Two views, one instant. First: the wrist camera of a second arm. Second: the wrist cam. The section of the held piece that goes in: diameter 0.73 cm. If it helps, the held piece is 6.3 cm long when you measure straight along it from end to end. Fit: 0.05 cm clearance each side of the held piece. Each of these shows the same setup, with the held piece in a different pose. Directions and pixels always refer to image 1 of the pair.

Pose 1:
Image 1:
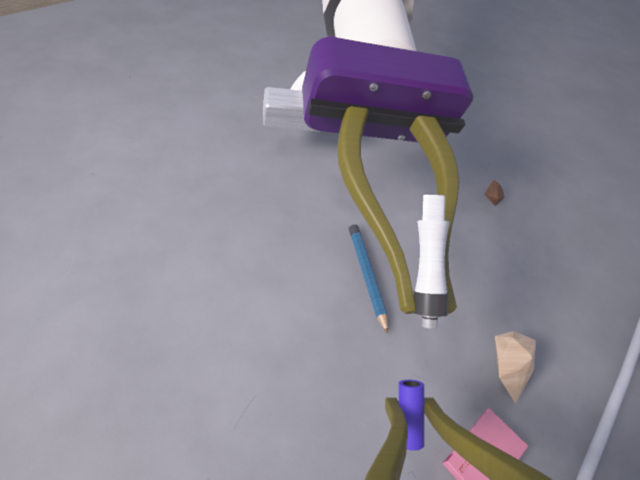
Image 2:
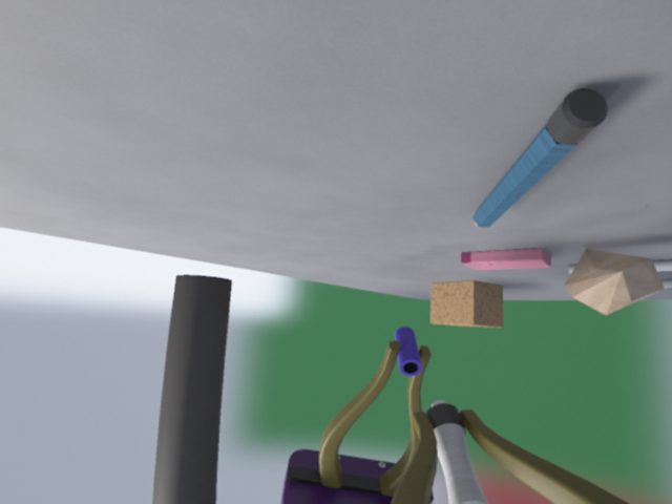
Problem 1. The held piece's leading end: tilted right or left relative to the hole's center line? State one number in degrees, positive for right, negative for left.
-2

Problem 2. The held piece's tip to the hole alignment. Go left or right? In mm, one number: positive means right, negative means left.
-8.4

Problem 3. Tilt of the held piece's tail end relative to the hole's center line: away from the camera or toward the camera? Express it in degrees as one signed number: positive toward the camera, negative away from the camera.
-1

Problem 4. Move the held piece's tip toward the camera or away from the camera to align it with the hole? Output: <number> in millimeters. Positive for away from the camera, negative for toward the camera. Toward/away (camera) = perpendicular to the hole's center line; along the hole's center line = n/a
-5.3

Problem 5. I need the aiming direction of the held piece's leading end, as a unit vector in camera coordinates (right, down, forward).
[-0.04, 1.00, -0.02]

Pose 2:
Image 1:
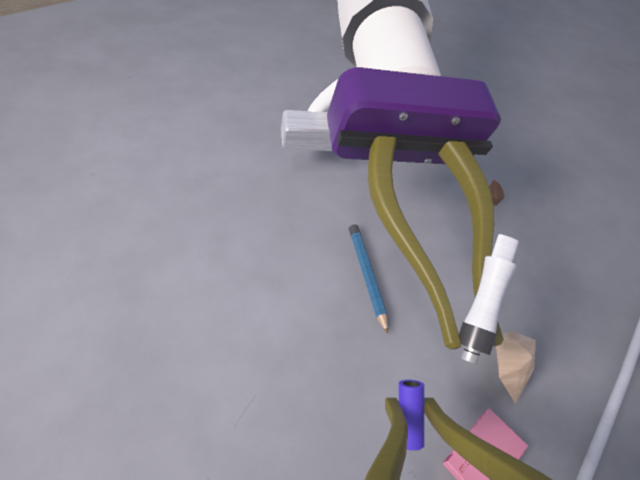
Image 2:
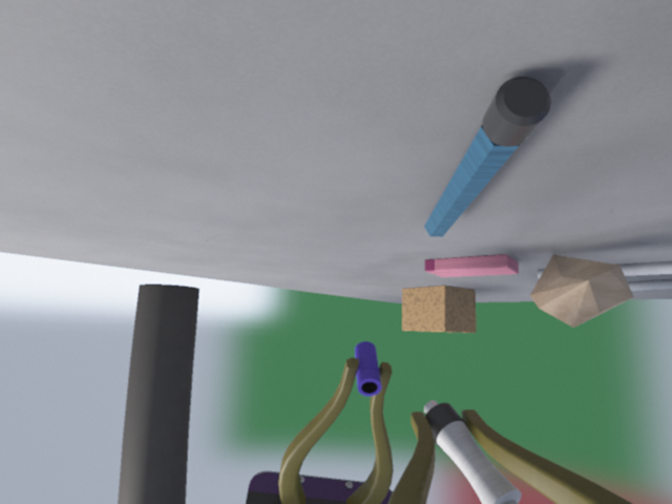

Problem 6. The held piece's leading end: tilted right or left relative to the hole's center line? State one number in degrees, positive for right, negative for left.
-18

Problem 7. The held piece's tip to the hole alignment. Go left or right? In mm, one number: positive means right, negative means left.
-25.9

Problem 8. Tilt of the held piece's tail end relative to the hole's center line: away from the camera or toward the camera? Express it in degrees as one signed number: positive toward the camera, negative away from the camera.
-11

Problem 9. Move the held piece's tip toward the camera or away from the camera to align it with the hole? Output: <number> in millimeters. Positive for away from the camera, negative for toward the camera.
-10.9

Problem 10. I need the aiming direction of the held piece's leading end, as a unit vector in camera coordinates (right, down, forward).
[-0.35, 0.93, -0.09]

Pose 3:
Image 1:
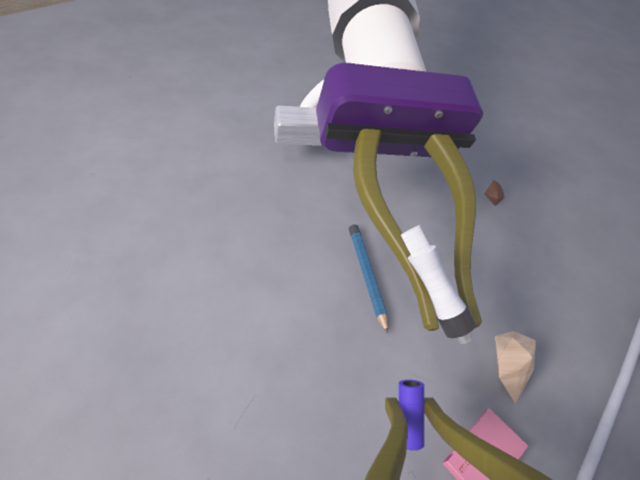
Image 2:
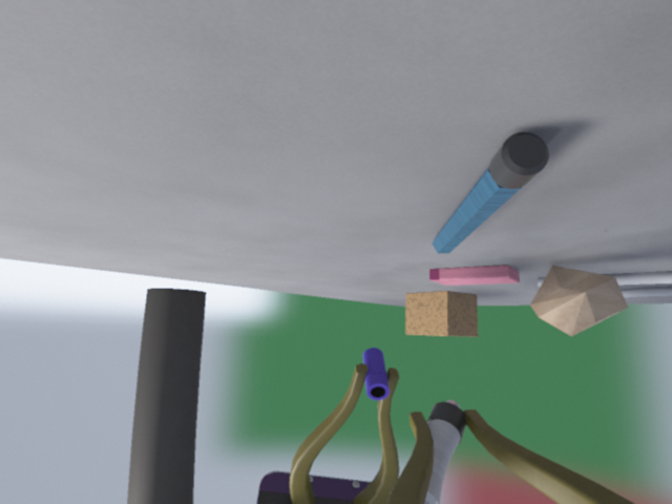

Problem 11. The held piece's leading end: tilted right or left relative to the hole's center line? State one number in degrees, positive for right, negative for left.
25

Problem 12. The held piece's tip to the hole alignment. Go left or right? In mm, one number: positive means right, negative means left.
-25.5

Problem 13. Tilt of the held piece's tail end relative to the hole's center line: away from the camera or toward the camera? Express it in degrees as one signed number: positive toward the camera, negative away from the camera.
14

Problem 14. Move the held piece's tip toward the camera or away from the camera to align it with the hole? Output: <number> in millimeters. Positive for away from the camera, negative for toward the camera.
-22.7

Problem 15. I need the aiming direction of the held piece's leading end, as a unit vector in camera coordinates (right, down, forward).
[0.47, 0.88, 0.08]

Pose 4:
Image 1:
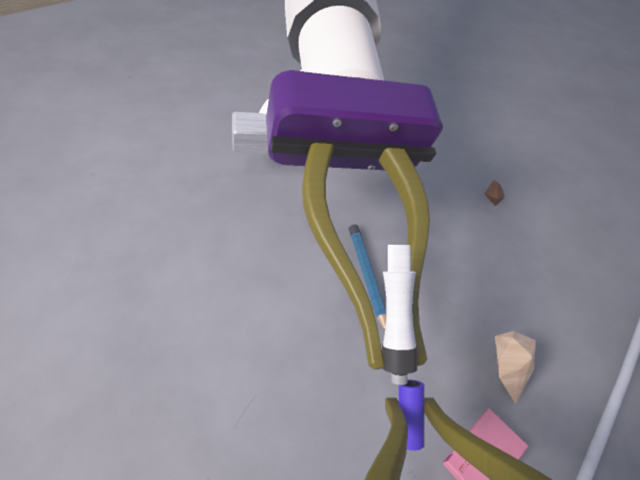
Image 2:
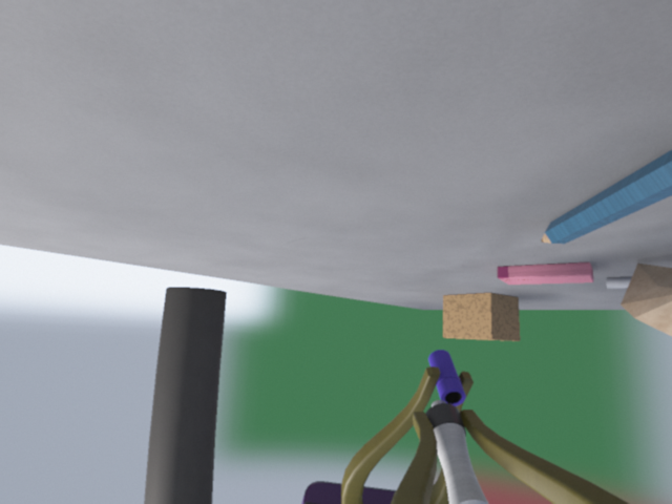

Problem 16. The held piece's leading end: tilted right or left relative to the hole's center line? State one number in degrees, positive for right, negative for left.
0

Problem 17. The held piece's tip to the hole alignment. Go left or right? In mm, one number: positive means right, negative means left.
5.4

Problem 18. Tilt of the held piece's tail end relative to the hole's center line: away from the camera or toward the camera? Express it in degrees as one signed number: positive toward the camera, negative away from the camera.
0

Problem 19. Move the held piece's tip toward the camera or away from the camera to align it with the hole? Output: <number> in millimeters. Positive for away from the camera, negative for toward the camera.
5.2

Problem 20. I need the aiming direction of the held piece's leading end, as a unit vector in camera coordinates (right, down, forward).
[0.00, 1.00, -0.02]
